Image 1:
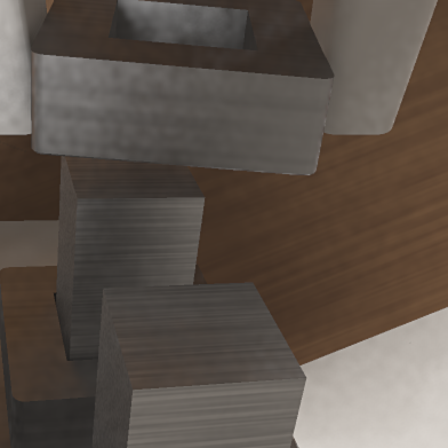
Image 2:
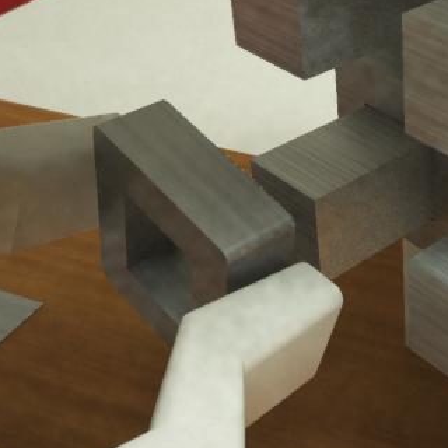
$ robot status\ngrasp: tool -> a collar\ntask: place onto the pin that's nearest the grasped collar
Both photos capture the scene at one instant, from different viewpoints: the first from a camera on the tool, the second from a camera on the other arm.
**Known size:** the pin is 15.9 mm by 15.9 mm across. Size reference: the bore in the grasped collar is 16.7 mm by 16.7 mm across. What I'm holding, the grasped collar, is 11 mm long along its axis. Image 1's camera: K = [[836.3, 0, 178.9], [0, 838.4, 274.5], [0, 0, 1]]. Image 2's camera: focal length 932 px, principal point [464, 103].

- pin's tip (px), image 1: [130, 170]
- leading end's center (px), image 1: [175, 112]
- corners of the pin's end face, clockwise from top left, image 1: [61, 145], [175, 145], [204, 197], [77, 198]
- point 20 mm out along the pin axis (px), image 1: [143, 14]
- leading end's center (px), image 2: [222, 231]
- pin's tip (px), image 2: [285, 222]
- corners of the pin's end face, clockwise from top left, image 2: [249, 159], [314, 200], [321, 285], [259, 241]
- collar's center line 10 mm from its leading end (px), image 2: [164, 261]
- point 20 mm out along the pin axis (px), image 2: [170, 283]
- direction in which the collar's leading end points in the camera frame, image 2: [0.67, -0.35, 0.66]
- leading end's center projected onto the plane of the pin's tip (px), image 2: [265, 209]
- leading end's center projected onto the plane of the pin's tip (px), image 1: [168, 169]
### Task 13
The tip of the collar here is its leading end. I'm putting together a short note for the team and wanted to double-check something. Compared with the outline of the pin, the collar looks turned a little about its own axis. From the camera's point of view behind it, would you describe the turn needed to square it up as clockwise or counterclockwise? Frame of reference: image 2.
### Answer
Counterclockwise
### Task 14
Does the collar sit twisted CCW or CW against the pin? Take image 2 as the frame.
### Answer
It sits twisted 13° CW.
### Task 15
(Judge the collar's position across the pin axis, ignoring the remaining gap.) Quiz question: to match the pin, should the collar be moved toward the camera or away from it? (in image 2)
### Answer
Toward it
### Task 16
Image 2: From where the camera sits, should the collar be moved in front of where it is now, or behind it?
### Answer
in front
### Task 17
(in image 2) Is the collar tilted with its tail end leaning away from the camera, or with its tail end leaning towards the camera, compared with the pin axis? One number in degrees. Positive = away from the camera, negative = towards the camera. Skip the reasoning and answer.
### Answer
-1
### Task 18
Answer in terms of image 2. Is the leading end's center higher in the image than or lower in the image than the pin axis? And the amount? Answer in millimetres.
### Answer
higher, 3.2 mm
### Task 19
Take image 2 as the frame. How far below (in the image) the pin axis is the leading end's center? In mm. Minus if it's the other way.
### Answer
-3.2
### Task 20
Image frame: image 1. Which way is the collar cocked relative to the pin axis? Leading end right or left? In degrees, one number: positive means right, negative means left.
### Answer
1
